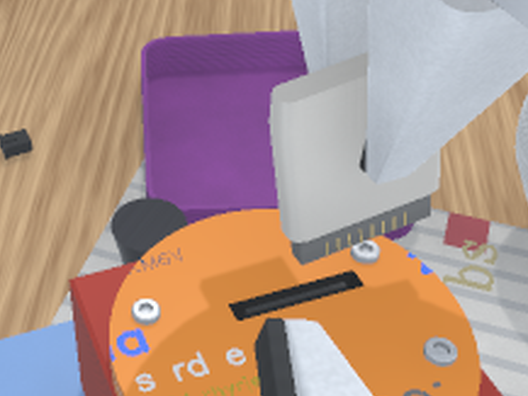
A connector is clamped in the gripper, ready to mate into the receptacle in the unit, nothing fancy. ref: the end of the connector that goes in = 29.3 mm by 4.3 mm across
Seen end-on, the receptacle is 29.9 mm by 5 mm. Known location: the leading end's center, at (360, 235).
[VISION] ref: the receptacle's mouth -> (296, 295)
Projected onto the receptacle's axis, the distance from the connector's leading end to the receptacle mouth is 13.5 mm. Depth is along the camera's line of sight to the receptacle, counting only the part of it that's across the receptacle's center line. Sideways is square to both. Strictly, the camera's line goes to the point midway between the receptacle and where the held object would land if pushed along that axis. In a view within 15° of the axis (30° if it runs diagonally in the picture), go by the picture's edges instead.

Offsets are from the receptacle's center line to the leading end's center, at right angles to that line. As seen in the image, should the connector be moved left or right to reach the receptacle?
Left
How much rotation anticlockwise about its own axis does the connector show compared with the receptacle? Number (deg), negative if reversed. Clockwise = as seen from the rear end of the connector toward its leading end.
1
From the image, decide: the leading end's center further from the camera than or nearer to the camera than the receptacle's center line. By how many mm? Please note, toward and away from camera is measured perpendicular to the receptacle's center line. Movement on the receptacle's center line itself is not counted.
8.4 mm further
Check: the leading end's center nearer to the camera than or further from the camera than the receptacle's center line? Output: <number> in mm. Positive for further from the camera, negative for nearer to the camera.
8.4
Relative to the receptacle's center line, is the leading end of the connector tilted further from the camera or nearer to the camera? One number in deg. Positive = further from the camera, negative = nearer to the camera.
-2
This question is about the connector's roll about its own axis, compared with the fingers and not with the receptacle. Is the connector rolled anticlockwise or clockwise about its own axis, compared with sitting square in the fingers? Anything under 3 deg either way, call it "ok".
ok
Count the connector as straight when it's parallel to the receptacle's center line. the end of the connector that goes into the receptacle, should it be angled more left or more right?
left
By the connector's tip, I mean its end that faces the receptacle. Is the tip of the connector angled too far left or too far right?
Too far right
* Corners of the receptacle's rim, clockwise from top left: (228, 304), (353, 269), (364, 285), (237, 321)
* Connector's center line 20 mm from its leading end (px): (358, 160)
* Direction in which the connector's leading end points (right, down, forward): [0.25, 0.75, 0.61]
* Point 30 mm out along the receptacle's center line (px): (314, 196)
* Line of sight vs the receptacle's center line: 40 deg
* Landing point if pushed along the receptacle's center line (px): (350, 277)
